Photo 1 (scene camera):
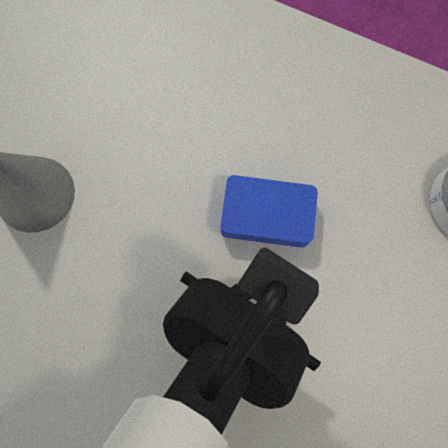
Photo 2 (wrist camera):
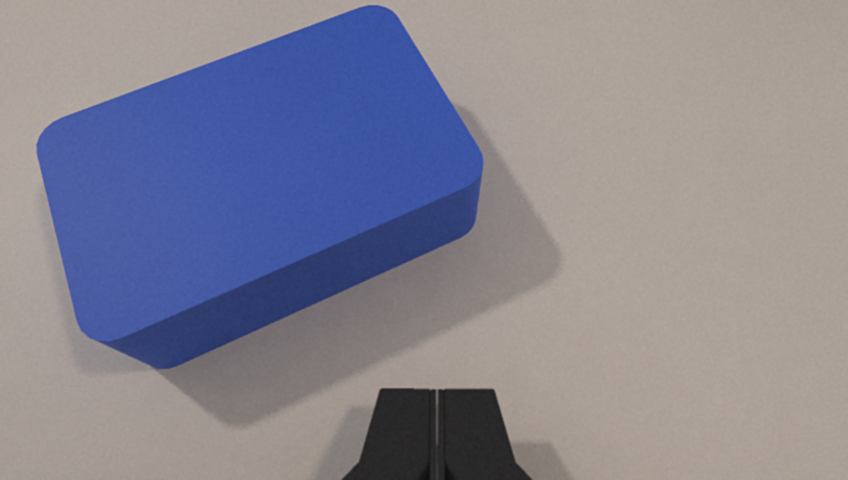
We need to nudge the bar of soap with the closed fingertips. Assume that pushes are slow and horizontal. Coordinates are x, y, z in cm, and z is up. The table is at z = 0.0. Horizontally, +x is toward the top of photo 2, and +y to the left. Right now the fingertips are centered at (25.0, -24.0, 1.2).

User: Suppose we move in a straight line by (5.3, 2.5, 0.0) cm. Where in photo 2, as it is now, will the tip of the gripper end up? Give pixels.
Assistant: (326, 179)

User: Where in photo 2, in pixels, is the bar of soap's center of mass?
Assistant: (271, 180)

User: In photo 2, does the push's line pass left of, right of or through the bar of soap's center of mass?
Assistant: Right of it

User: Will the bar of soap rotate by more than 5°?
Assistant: Yes

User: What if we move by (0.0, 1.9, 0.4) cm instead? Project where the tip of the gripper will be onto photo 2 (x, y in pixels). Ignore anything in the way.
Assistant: (337, 408)
